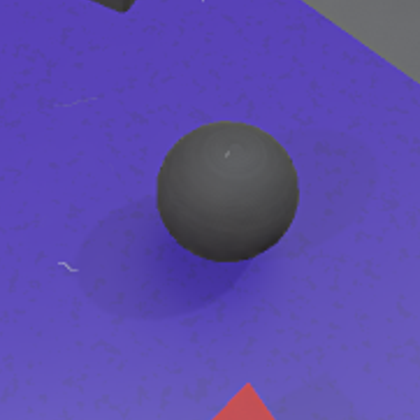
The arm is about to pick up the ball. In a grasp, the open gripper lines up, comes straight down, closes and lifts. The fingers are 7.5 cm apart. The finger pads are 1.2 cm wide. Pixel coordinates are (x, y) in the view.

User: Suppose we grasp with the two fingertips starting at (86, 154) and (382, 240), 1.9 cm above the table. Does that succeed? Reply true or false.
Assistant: true
